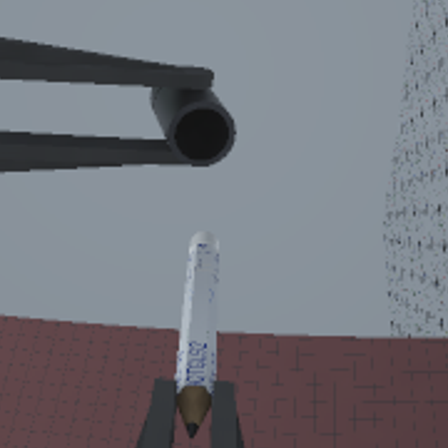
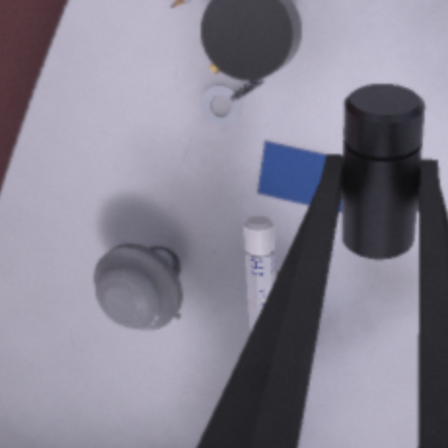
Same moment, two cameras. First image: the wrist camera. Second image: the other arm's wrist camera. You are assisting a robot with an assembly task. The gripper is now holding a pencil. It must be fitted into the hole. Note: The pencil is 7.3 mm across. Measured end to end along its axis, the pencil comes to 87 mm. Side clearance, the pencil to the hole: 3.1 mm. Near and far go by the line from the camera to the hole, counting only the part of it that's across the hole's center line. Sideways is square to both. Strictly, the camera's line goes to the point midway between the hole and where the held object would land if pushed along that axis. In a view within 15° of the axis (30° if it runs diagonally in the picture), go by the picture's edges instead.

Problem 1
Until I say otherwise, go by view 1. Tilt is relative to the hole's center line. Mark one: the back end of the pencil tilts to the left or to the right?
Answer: left
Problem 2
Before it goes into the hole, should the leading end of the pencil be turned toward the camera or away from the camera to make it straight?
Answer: toward
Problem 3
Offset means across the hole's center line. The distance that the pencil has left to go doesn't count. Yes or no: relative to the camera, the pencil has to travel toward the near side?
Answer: Yes
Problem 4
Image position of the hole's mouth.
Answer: (202, 134)
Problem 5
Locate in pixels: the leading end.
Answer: (204, 243)
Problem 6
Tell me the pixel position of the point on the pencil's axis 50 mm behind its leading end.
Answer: (198, 334)
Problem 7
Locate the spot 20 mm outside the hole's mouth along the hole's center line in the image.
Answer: (218, 161)
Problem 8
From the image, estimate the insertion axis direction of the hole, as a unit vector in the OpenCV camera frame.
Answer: [-0.15, -0.23, 0.96]
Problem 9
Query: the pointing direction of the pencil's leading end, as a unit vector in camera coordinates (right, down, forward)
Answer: [0.06, -0.18, 0.98]
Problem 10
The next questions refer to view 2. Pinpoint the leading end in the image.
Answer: (258, 220)
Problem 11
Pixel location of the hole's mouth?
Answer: (378, 236)
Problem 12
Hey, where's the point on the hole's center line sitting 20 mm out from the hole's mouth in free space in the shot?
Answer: (375, 297)
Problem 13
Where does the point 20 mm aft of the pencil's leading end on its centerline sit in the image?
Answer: (261, 290)
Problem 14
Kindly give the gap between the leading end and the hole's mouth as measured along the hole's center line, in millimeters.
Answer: 0.7 mm
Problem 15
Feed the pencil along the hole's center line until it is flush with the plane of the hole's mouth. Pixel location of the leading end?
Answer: (258, 218)
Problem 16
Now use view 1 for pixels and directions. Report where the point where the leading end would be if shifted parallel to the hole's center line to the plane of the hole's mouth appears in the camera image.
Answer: (204, 242)
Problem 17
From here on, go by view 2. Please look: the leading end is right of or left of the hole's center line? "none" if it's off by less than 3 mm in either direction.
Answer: Left
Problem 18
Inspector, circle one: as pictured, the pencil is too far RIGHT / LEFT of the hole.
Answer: Left
